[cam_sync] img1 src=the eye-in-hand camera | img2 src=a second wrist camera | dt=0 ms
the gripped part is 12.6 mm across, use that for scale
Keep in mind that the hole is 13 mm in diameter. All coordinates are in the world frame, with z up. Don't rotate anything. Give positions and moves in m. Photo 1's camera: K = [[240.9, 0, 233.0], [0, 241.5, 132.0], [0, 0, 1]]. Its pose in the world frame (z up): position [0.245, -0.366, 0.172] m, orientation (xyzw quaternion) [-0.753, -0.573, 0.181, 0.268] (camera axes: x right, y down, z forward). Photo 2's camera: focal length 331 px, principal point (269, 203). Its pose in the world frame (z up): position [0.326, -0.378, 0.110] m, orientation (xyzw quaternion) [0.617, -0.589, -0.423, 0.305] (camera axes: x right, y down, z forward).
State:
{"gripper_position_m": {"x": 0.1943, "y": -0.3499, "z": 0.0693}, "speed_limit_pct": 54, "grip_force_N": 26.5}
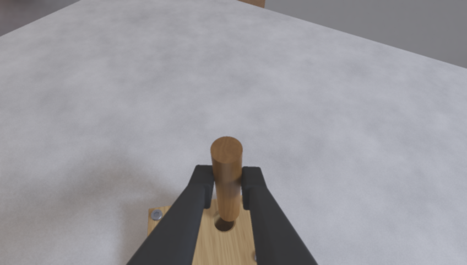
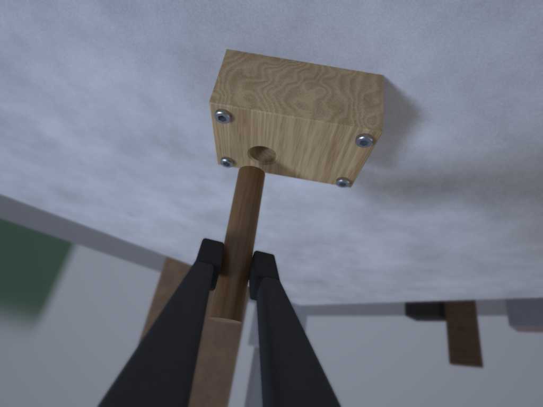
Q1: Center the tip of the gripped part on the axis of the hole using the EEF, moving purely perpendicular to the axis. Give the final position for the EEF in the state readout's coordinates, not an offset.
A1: {"x": 0.1961, "y": -0.3536, "z": 0.0693}
